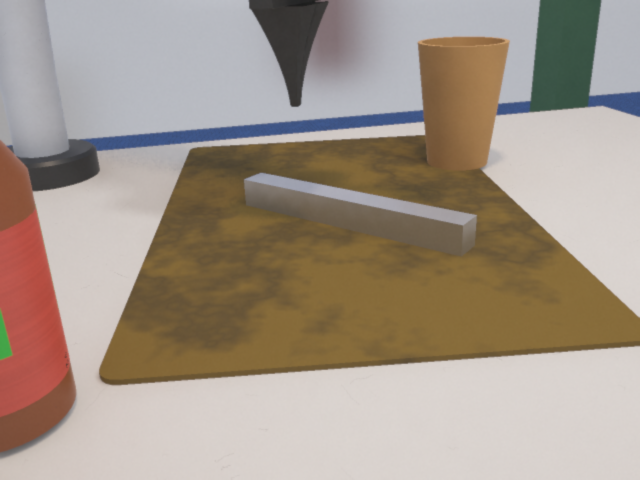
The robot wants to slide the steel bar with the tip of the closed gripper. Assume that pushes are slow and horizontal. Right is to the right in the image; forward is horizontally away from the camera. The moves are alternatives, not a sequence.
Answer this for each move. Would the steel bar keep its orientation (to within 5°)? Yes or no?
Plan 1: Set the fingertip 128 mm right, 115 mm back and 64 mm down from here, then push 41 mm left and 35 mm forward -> Yes
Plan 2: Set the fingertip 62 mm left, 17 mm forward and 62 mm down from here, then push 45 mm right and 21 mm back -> Yes
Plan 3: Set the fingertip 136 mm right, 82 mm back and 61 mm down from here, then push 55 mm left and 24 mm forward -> Yes
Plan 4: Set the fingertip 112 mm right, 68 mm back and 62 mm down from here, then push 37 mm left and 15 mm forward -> Yes
